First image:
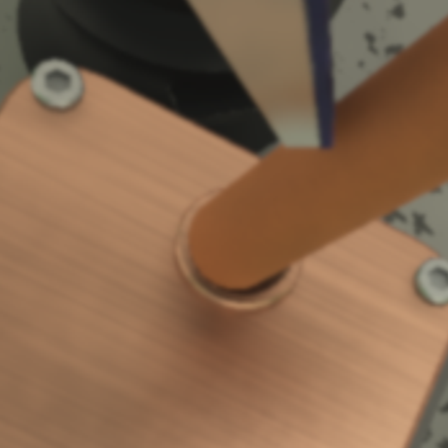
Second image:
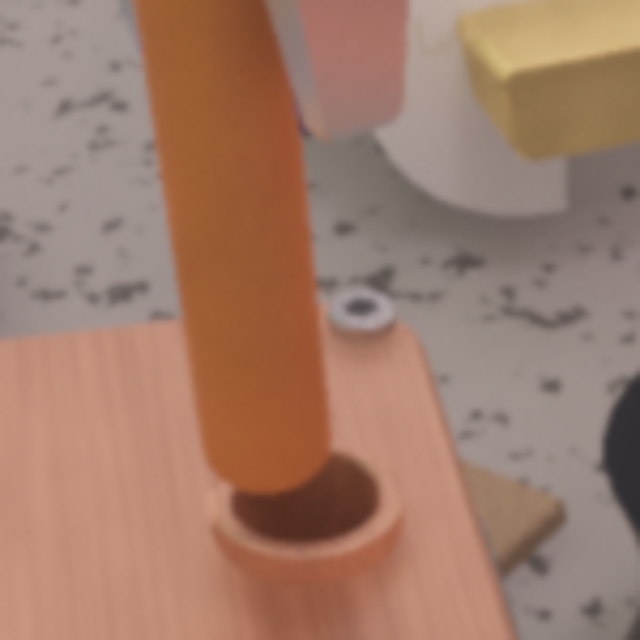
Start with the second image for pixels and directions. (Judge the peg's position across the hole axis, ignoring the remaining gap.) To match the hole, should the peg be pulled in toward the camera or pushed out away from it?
Pulled in
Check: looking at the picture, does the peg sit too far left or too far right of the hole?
Too far left
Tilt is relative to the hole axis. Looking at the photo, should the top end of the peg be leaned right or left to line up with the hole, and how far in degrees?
Right, 2°
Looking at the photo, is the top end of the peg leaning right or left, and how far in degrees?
Left, 2°
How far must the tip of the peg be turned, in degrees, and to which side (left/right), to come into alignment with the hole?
2 degrees, left
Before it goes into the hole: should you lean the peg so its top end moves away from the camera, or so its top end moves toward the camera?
away
